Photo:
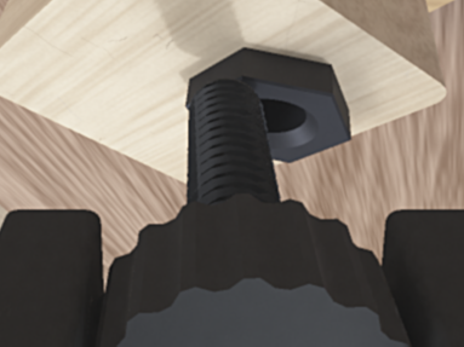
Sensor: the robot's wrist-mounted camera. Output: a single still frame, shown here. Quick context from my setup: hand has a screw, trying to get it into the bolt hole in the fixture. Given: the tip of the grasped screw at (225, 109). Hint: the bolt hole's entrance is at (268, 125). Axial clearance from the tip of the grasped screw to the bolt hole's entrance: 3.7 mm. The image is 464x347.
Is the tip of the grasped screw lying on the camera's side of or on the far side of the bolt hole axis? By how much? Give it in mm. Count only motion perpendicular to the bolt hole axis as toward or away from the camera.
camera's side, 10.3 mm

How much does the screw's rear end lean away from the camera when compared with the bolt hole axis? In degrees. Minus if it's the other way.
-29

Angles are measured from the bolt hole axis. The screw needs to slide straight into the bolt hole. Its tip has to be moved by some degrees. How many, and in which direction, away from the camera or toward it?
29 degrees, toward the camera.

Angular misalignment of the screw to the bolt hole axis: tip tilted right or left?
left

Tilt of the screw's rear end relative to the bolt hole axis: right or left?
right
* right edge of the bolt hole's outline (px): (306, 128)
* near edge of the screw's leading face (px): (224, 77)
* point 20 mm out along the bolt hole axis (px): (264, 250)
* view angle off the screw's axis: 32°
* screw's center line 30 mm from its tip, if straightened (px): (203, 338)
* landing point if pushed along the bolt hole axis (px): (227, 89)
